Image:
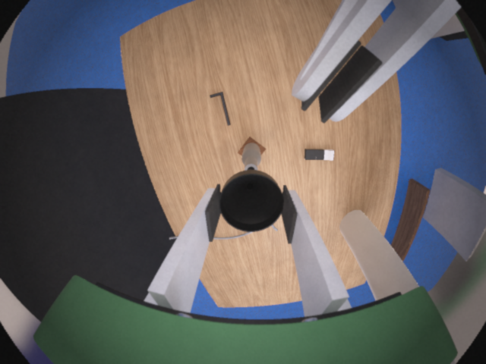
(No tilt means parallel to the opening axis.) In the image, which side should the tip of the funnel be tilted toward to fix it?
Right
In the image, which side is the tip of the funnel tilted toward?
Left
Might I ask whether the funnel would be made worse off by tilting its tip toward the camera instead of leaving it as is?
No
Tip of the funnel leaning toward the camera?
No
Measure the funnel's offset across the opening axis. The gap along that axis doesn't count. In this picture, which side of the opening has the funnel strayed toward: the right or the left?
It has strayed toward the left.
